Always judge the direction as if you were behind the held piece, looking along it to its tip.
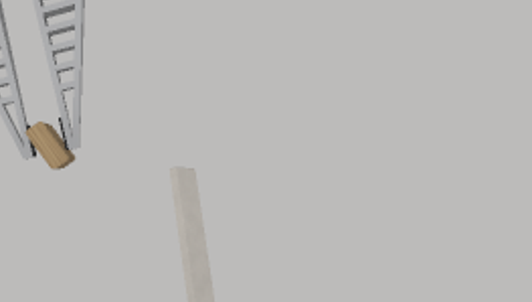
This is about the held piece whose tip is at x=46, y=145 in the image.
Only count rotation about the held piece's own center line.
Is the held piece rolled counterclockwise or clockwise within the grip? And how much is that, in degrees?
clockwise, 23°

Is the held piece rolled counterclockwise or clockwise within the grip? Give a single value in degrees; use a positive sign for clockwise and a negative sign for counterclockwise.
23
